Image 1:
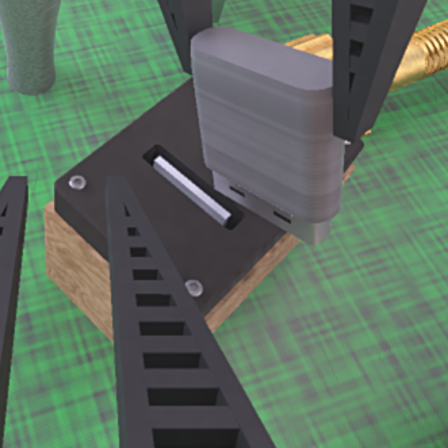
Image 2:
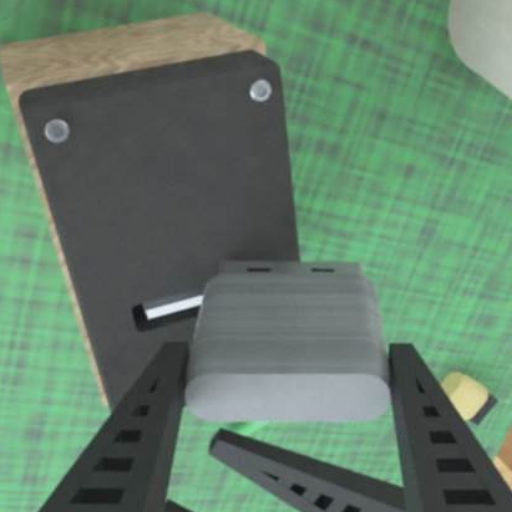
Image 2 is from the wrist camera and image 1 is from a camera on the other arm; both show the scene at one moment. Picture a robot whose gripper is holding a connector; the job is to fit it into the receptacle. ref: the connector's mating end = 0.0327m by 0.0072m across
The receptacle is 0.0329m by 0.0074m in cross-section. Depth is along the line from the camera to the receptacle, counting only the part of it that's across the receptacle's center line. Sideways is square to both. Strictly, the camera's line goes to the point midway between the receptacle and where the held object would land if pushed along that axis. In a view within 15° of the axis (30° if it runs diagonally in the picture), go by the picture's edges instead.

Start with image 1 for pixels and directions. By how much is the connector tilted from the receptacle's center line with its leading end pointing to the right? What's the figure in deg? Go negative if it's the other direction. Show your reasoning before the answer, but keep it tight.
Leading end at [268, 208]
30 mm back along its center line: [264, 115]
If it were straight, that would be at [310, 139]
The difference has a component of 51.0 px to the left
At about 4.68 px/mm, that's 51.0 / 4.68 = 10.9 mm
Its tail end leans asin(10.9 / 30) = 21° that way, so its leading end points to the right
Answer: 21

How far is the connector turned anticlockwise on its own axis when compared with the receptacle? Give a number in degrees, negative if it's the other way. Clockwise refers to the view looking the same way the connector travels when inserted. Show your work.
Across its leading end, its midline runs from [221, 181] to [323, 239]
Matched to the receptacle, that would run from [218, 184] to [327, 235]
So it's rolled about 5° clockwise
Answer: -5

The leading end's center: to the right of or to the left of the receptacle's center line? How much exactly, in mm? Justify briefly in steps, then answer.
Leading end at [268, 208], receptacle at [192, 185]
Gap along the axis ≈ 7.3 mm
Pushed straight in, it lands at [260, 221]
Its miss has a component of 77.6 px to the right
Scale that way ≈ 3.76 px/mm
Offset = 77.6 / 3.76 = 20.6 mm
Answer: 20.6 mm right

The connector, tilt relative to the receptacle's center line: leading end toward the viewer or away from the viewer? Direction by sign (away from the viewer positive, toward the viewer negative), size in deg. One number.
-7

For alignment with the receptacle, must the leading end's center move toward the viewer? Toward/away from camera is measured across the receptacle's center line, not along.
no

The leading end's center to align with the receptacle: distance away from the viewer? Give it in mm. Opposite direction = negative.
1.6
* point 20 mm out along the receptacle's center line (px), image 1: [207, 142]
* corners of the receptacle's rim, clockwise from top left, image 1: [140, 156], [157, 142], [247, 215], [230, 231]
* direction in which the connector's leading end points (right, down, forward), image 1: [0.23, 0.75, 0.62]
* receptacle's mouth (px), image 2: [202, 301]
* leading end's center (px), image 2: [291, 274]
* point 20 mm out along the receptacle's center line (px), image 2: [227, 342]
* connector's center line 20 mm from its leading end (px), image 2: [289, 320]
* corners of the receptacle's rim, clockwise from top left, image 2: [130, 306], [266, 270], [269, 296], [137, 333]
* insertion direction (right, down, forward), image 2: [-0.38, -0.48, 0.79]
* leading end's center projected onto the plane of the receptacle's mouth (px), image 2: [280, 261]
